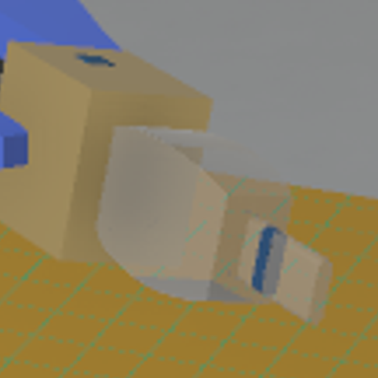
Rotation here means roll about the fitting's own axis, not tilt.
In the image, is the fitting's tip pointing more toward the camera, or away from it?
Toward
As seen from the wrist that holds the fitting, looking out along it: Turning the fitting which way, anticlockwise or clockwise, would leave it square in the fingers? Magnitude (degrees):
Clockwise, 11.8 degrees
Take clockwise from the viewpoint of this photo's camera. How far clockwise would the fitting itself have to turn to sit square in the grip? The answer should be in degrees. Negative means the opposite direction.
-11.8
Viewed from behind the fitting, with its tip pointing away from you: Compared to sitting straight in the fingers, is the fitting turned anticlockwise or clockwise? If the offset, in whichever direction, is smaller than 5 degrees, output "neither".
Anticlockwise
